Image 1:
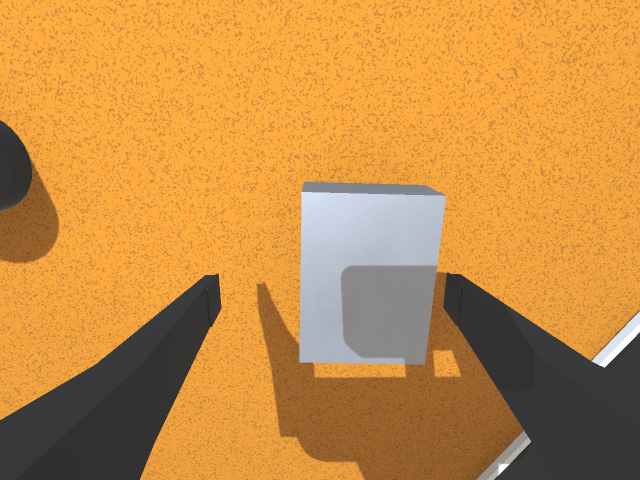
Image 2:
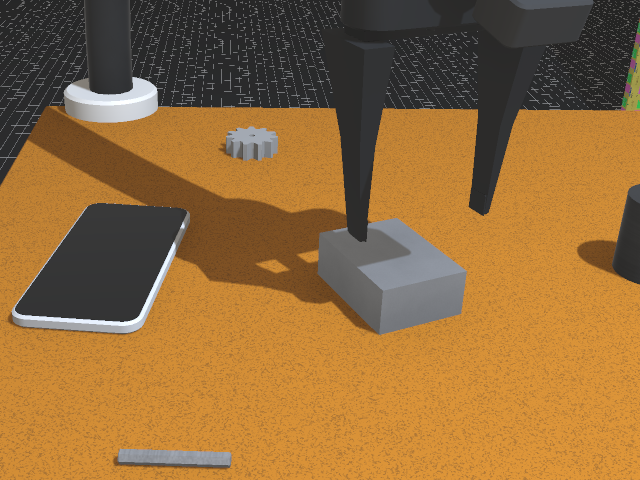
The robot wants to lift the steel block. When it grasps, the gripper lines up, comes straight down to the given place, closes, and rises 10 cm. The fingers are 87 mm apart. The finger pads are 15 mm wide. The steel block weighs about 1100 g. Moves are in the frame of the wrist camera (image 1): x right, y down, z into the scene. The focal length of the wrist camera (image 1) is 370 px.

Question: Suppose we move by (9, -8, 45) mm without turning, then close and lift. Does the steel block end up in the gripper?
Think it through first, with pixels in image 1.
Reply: Open fingertips: (262, 263) and (433, 262)
Their height above the table: 4 mm
Way in: clear.
The fingers overlap it by 27 mm from their tips.
Width at the pads: 59 mm
Once gripped, the pads press on it head-on.
Weight: about 1100 g
Center of mass: (363, 271), 0 mm horizontally from the middle of where it's gripped
The pads can hold that.
Answer: Yes
